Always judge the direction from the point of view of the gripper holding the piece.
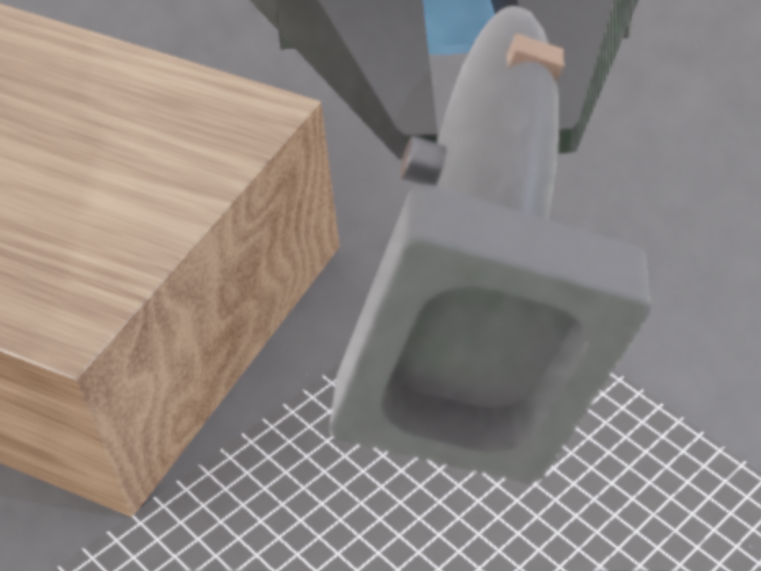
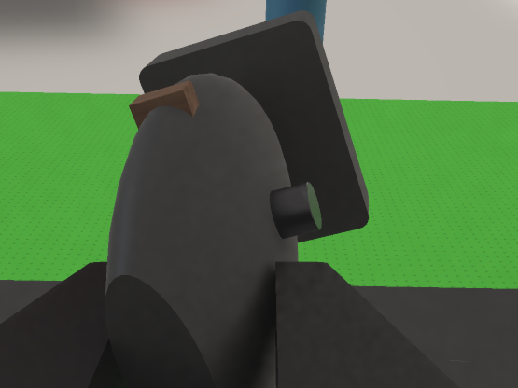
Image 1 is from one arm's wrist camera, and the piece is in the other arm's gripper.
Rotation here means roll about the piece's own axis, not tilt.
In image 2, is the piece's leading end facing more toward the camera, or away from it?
Away

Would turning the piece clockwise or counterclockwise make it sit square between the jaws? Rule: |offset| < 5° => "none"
Clockwise
